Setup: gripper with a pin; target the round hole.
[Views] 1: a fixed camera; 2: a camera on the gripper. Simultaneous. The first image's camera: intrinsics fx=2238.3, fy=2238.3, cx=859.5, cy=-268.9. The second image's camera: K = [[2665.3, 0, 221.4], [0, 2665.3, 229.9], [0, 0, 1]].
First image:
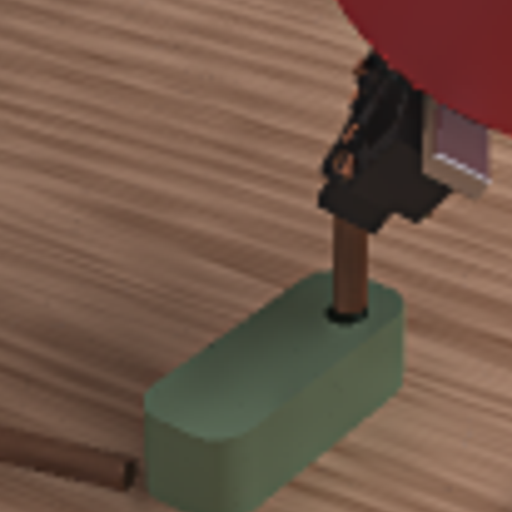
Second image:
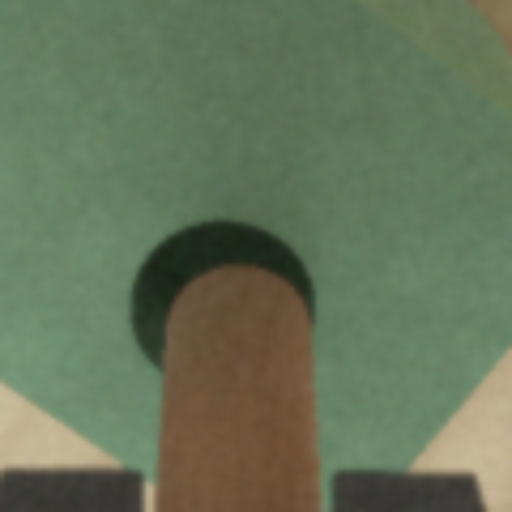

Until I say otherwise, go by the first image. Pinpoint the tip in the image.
(350, 306)
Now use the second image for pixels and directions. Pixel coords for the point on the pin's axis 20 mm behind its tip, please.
(237, 478)
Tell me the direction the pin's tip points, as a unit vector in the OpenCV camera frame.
[0.01, -0.33, 0.94]
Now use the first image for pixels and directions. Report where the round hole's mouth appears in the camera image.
(347, 312)
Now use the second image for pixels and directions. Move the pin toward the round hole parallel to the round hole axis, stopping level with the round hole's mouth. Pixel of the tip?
(239, 322)
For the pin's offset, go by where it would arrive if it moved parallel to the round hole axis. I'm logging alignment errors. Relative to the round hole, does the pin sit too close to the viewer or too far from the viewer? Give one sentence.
It sits too far from the viewer.
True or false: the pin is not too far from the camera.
False
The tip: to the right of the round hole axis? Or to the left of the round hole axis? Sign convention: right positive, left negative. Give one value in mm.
0.9
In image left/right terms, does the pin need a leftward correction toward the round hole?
Yes
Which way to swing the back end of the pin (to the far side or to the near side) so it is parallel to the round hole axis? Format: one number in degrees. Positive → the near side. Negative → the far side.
0
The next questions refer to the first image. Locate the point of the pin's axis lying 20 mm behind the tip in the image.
(350, 237)
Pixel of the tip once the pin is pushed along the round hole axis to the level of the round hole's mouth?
(350, 310)
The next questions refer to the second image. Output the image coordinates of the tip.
(238, 329)
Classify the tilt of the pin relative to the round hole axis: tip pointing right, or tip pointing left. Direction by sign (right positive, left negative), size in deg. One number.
0
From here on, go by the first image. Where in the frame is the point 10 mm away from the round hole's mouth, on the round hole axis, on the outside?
(347, 278)
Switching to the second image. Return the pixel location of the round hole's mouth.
(222, 308)
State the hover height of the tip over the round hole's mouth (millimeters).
1.2 mm
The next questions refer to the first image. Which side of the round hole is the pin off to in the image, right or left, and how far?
Right, 0.9 mm
